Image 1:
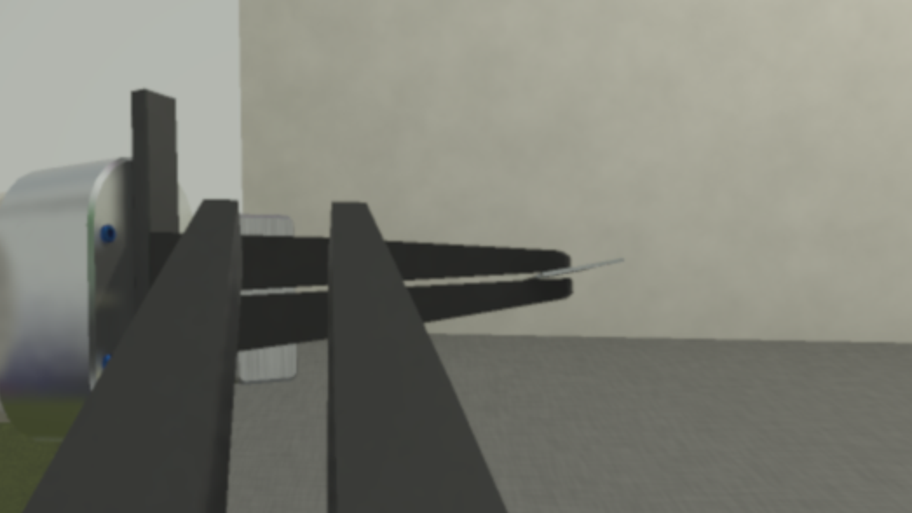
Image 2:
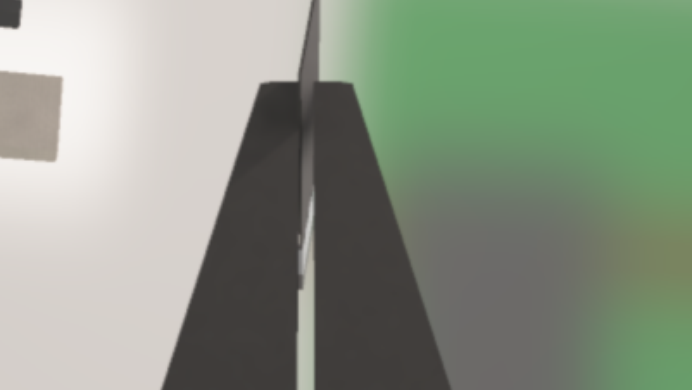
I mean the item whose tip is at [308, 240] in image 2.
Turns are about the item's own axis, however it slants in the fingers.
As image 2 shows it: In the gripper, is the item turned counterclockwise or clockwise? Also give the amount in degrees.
8 degrees clockwise
